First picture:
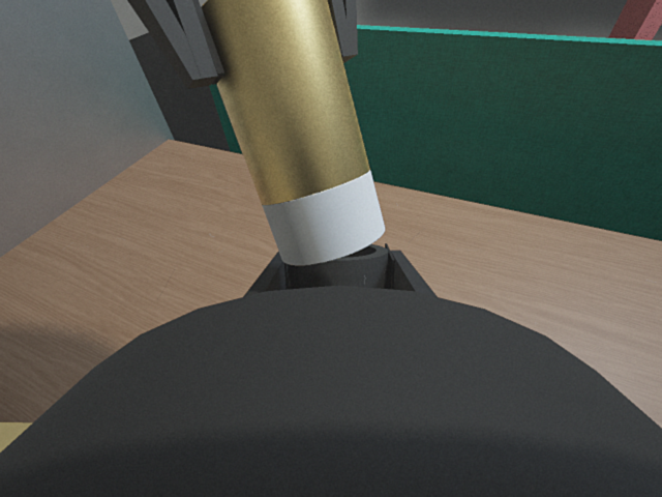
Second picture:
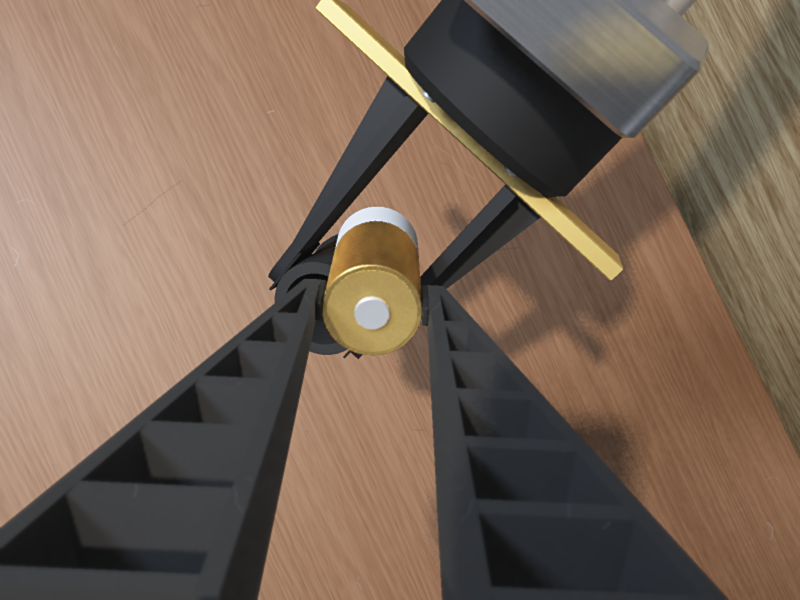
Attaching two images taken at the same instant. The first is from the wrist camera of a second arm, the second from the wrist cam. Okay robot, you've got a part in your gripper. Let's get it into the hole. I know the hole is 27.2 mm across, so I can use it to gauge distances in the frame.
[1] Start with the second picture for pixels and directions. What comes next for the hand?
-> Tilt the part's back end 17.4° left and 4.1° up in the image, pivoting on its tip. Move the part 25.7 mm left and 28.7 mm down in the image. Then guide it straight in.
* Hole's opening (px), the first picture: [339, 249]
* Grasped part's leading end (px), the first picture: [332, 242]
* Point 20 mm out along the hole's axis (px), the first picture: [339, 194]
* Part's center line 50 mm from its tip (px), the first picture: [260, 9]
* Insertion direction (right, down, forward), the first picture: [0.01, 0.98, 0.19]
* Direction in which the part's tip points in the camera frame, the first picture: [0.29, 0.91, 0.30]
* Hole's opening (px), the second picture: [319, 309]
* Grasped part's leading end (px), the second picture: [377, 245]
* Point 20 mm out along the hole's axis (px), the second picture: [295, 330]
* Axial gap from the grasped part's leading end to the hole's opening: 9.3 mm
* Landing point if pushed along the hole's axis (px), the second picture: [386, 237]
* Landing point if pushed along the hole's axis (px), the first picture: [333, 279]
